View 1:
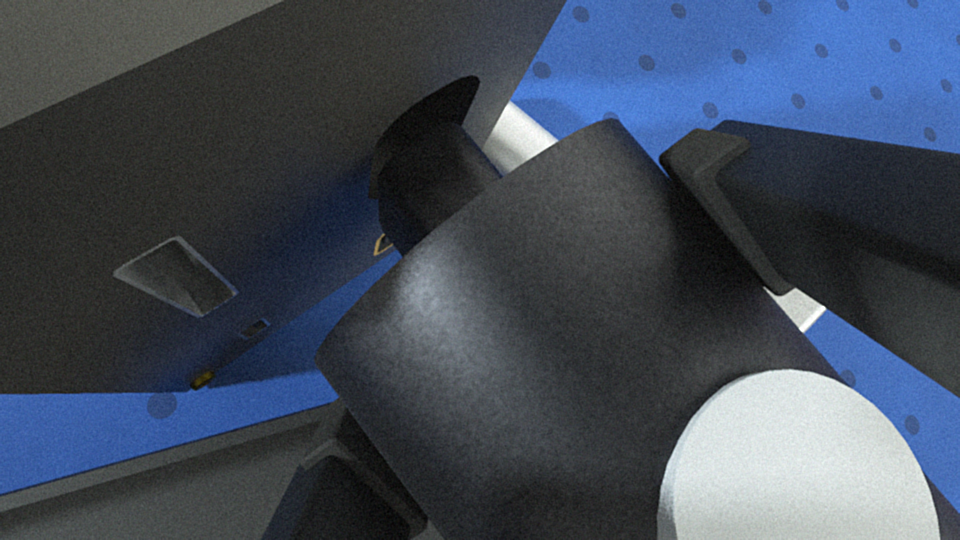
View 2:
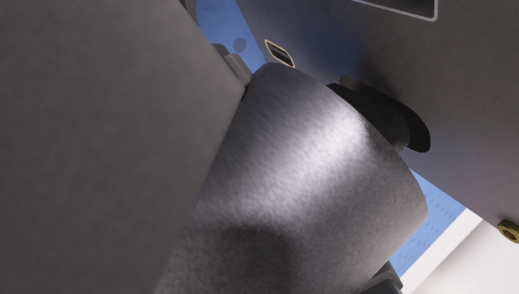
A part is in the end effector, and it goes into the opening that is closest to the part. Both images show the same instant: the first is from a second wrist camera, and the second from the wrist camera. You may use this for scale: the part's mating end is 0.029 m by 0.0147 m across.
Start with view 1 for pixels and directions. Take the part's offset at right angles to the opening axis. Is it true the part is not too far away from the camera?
Yes

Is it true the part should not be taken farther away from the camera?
No

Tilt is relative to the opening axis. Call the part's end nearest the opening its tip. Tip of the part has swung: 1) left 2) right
1

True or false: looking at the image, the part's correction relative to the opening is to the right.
True

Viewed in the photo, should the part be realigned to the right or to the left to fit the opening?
Right

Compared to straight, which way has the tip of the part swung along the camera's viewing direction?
Away from the camera

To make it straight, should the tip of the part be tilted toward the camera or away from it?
The tip should be tilted 5° toward the camera.
